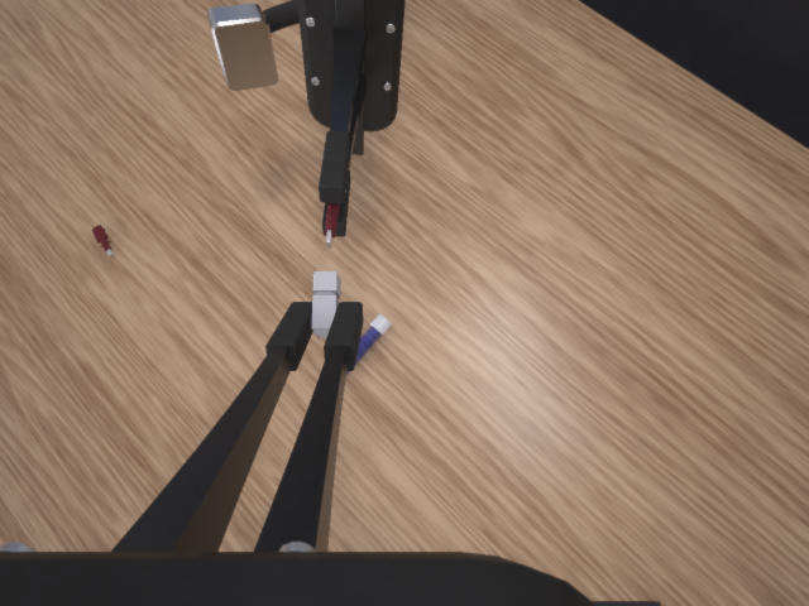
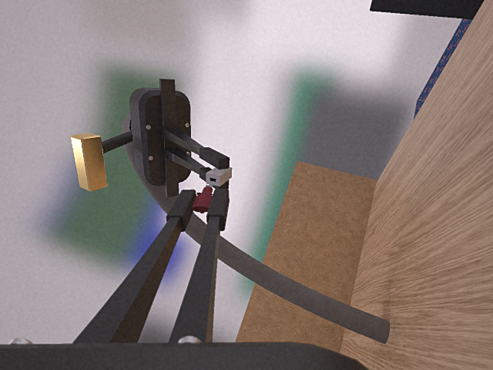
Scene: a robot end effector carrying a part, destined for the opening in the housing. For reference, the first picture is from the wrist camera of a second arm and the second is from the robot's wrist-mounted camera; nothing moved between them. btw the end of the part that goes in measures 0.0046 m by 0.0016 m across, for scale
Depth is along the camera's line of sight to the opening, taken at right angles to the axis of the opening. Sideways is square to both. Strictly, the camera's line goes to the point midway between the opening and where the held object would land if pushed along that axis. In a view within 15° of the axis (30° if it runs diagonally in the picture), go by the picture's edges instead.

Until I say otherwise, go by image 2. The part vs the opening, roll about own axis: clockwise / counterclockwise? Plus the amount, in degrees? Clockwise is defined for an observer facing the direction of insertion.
Hard to tell from this view: probably between 12.0 degrees clockwise and 32.0 degrees counterclockwise. A closer look or another angle would help.
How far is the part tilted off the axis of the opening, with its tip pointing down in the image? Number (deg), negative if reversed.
-12.7
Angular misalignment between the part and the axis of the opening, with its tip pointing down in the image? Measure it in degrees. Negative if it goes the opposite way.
-12.7
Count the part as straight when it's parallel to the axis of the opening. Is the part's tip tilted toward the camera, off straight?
No.
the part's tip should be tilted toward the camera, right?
yes
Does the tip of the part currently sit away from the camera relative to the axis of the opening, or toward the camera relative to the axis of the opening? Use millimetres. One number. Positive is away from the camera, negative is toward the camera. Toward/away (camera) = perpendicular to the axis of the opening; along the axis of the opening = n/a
-4.0
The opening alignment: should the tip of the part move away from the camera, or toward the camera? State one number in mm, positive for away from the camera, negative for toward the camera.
4.0
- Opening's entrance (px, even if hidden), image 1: (327, 275)
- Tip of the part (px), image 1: (328, 245)
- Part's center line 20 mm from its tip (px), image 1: (332, 209)
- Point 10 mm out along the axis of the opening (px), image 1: (328, 251)
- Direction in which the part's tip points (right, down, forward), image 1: [0.00, 0.84, -0.55]
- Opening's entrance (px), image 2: (212, 179)
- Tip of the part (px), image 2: (209, 185)
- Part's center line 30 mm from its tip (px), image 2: (202, 204)
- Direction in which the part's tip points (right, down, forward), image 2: [0.01, -0.36, 0.93]
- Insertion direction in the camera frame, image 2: [0.35, -0.32, 0.88]
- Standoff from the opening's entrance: 14.4 mm
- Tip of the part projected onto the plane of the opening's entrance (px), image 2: (218, 179)
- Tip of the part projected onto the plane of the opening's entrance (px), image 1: (327, 279)
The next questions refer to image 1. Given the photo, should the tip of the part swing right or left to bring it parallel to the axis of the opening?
Right
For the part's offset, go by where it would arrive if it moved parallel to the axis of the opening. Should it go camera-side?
Yes.
